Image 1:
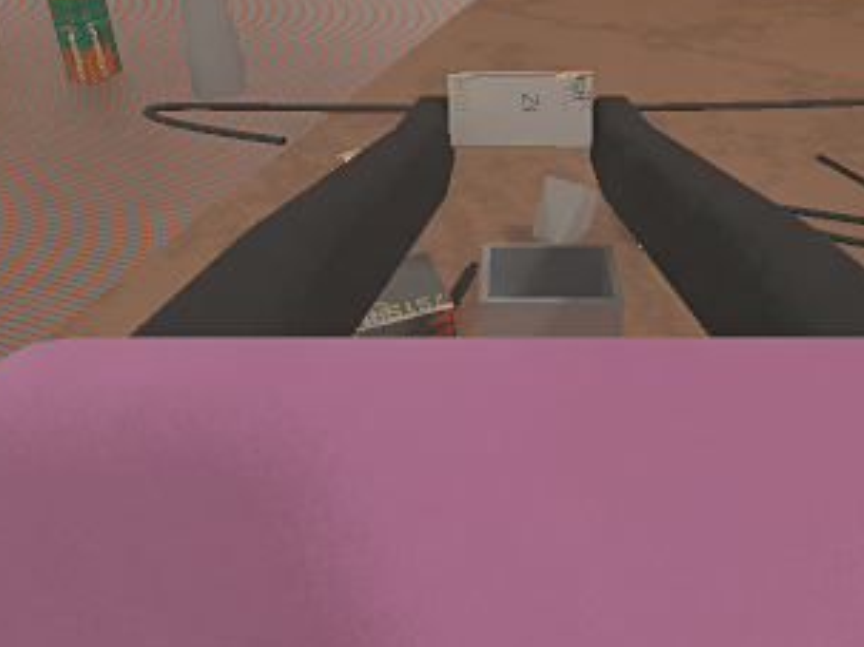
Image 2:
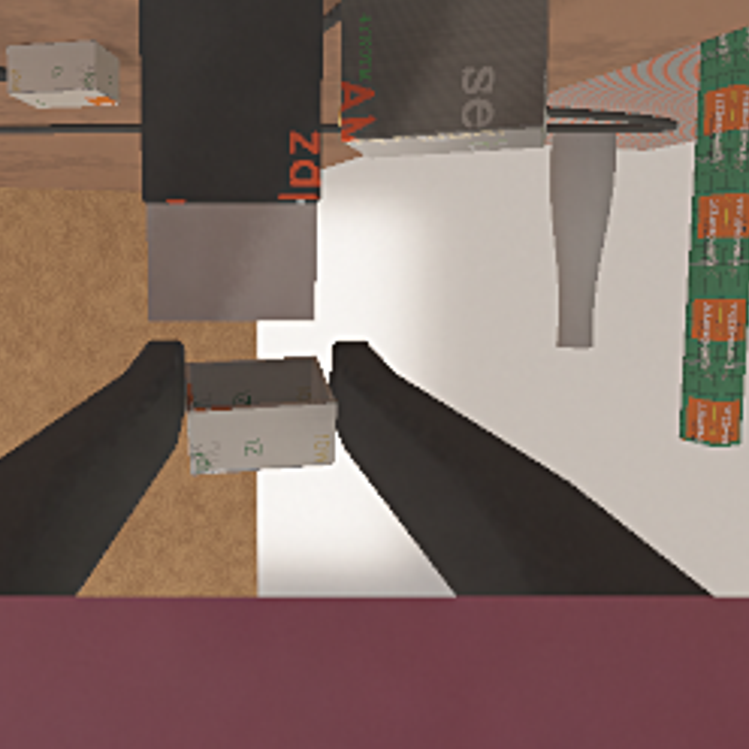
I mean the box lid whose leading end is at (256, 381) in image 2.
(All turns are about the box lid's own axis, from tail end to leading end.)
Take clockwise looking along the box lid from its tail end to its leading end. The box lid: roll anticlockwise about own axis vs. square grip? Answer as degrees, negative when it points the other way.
-6
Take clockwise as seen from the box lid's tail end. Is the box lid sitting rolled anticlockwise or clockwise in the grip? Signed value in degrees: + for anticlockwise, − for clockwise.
-6
